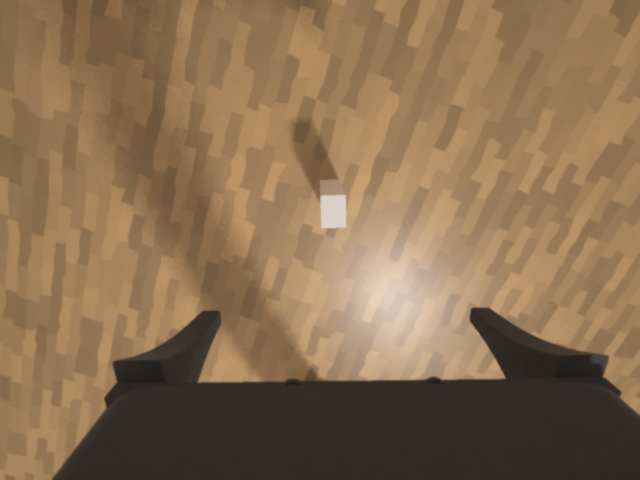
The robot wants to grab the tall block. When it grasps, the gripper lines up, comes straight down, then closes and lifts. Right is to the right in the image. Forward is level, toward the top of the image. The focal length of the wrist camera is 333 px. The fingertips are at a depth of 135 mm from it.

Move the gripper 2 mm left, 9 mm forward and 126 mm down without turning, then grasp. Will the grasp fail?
Yes
